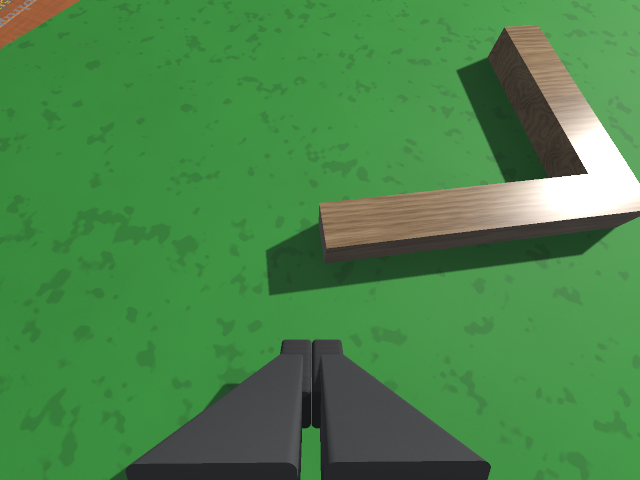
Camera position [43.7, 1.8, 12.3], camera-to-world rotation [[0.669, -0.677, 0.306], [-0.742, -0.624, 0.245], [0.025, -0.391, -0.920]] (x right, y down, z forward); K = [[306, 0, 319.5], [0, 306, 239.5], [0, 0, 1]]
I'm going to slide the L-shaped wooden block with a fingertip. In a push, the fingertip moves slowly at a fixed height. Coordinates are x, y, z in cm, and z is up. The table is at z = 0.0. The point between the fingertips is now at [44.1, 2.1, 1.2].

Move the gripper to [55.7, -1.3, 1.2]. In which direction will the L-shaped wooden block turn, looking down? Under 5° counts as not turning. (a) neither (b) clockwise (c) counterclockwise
a

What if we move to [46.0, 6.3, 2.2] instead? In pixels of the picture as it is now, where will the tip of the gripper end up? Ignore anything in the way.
[263, 229]

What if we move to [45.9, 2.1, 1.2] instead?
[347, 314]
